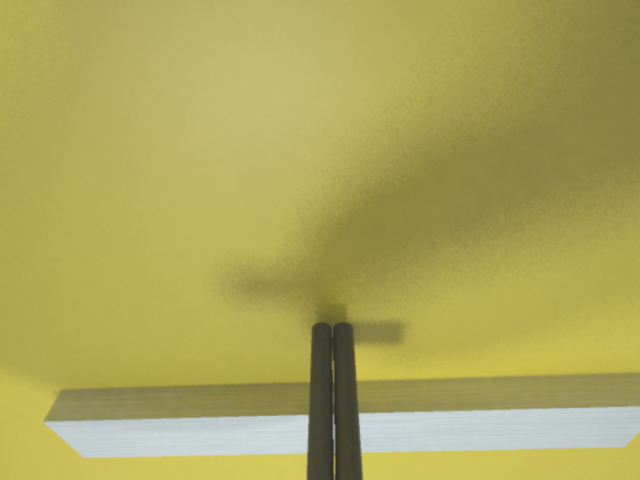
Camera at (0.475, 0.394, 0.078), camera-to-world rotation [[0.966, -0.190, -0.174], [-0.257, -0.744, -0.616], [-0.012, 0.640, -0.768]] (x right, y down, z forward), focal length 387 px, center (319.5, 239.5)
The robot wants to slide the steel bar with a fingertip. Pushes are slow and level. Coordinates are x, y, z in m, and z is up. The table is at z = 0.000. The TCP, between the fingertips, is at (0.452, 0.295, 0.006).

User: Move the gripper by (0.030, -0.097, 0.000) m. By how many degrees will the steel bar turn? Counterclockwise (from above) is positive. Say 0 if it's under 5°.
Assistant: -29

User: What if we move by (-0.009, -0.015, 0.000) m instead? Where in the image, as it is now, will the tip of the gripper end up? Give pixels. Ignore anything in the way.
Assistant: (316, 375)

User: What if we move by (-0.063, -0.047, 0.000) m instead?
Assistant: (210, 432)
